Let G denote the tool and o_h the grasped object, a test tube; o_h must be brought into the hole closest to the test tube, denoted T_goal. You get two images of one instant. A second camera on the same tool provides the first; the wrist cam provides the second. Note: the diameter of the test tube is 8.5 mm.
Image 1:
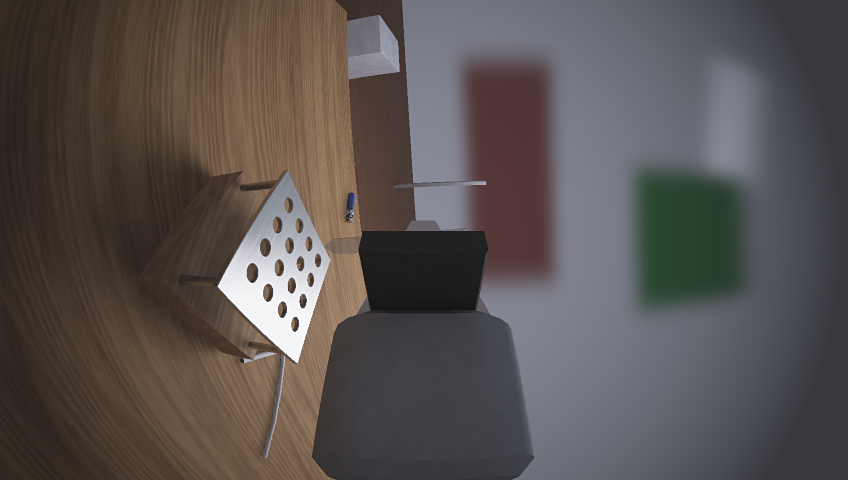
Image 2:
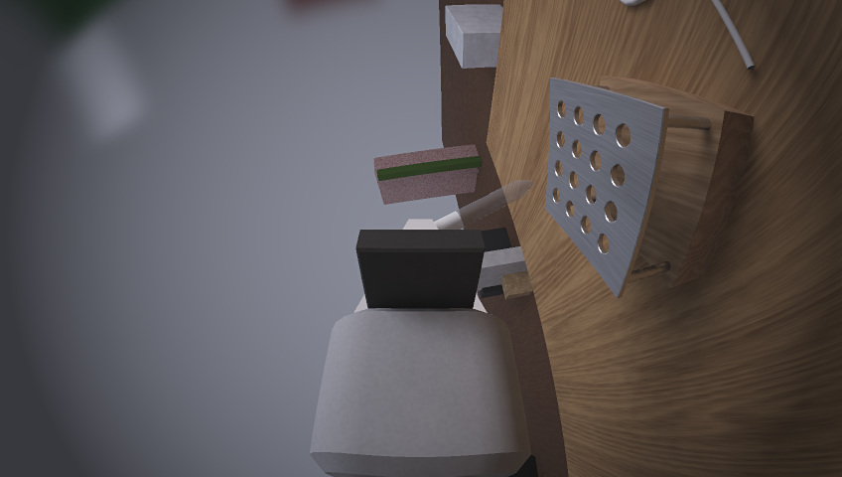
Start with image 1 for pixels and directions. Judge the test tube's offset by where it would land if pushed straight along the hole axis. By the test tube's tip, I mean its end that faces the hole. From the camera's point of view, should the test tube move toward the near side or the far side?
Toward the near side.
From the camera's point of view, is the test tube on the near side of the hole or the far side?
The far side.
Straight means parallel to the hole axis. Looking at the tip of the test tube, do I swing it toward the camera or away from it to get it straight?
Toward
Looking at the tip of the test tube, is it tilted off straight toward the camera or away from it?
Away
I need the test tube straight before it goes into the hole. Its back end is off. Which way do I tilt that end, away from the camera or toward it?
Away from the camera.
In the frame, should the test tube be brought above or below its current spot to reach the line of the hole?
Above
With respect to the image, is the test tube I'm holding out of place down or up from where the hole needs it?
down
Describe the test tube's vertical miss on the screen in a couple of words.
Too far down
